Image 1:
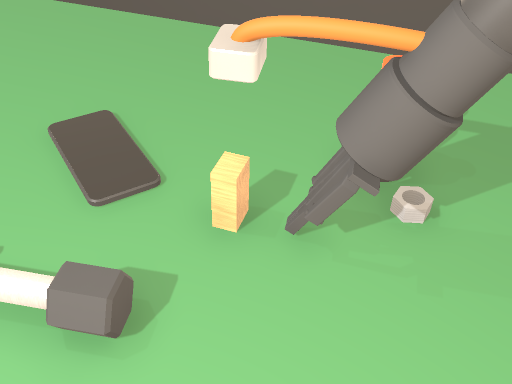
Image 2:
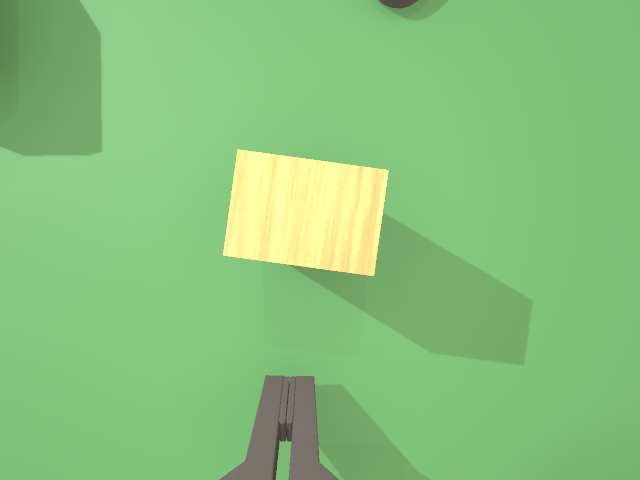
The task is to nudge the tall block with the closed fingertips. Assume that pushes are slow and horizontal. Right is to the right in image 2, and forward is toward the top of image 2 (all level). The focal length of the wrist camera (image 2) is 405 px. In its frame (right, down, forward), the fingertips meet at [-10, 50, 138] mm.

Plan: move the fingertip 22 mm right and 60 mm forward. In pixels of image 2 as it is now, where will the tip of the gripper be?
[353, 210]

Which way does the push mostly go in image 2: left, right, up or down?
up

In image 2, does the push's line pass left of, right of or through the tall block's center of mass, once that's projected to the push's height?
Right of it

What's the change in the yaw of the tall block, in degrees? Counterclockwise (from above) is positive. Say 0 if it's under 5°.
50
